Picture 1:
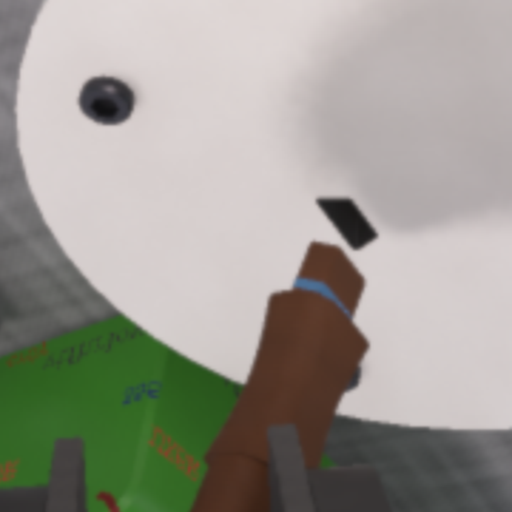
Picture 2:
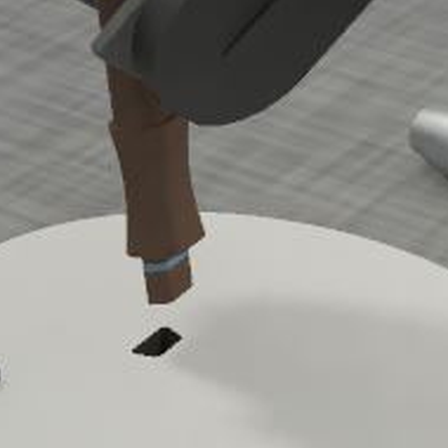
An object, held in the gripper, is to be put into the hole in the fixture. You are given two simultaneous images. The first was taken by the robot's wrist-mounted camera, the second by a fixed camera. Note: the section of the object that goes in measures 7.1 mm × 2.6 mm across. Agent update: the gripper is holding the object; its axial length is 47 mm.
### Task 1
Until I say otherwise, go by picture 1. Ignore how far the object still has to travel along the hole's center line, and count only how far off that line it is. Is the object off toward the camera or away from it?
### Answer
toward

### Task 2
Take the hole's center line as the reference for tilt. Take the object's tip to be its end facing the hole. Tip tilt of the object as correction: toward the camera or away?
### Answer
As correction, the tip should be tilted 8° away from the camera.

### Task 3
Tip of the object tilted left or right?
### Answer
Right

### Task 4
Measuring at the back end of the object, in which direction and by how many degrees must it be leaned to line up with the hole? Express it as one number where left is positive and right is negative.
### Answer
-13°
